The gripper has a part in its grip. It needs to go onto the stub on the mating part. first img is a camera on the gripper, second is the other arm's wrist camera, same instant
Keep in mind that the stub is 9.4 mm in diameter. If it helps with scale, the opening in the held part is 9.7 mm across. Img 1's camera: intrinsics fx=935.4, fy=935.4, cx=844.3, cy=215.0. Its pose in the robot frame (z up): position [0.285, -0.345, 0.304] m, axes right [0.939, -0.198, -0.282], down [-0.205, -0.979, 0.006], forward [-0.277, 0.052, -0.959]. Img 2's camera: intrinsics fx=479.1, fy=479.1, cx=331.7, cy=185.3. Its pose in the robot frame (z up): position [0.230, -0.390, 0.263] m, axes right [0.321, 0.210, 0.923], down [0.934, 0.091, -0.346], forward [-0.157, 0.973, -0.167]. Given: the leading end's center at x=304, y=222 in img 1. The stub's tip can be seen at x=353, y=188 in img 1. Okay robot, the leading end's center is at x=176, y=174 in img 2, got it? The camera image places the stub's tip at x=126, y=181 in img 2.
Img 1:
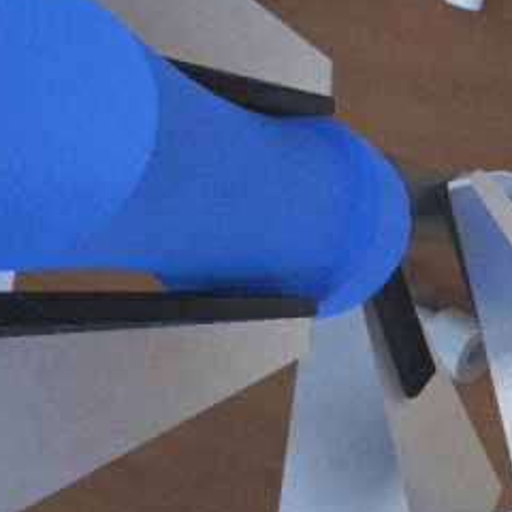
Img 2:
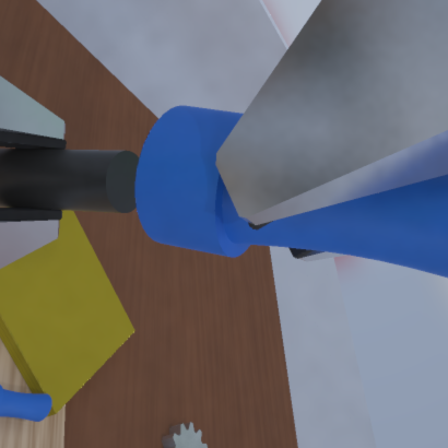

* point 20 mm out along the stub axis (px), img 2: x=252, y=186
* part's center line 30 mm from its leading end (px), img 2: x=393, y=210
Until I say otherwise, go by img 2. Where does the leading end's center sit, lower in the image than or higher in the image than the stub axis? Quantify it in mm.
higher, 1.3 mm
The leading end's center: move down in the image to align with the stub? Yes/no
yes
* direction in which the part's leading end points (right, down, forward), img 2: [-0.97, -0.16, 0.20]
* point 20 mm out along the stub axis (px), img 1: x=254, y=164
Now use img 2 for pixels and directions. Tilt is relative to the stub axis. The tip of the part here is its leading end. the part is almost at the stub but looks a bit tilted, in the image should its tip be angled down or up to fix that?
its tip should be angled down.
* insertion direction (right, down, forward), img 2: [-0.98, -0.03, 0.21]
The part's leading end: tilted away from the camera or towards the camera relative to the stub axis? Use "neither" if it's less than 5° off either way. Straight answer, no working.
neither
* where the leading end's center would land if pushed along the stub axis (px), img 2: x=108, y=172
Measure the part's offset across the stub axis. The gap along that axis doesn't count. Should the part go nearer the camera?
No
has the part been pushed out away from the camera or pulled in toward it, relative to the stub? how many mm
pulled in toward the camera, 4.1 mm
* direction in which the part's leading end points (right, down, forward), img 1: [-0.21, 0.12, 0.97]
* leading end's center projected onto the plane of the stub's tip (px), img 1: x=351, y=228
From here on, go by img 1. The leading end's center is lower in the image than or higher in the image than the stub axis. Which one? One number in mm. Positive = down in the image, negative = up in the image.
4.3
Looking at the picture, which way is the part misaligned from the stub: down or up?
Down
